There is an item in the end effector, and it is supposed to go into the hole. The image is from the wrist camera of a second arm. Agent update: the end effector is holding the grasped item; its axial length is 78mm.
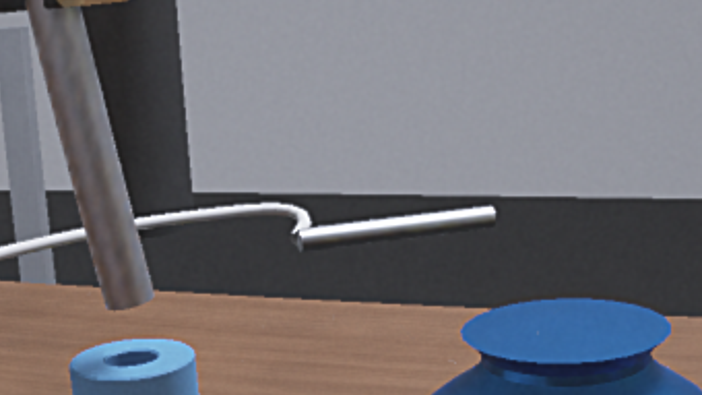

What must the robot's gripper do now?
Tilt the item's upper end 9° right, pivoting on its tip. Shift the item 0.9 mm left. Then slide it straight in.
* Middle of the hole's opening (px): x=131, y=357
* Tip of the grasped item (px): x=130, y=301
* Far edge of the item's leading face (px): x=129, y=294
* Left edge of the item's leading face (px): x=105, y=307
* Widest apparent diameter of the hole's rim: 53 px
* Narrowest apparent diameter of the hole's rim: 16 px
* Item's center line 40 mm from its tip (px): x=70, y=75
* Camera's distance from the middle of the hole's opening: 20.6 cm
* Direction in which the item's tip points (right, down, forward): [0.22, 0.95, 0.23]
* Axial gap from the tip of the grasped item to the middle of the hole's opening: 10.0 mm
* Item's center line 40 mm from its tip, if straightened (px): x=107, y=68
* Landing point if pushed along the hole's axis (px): x=136, y=356
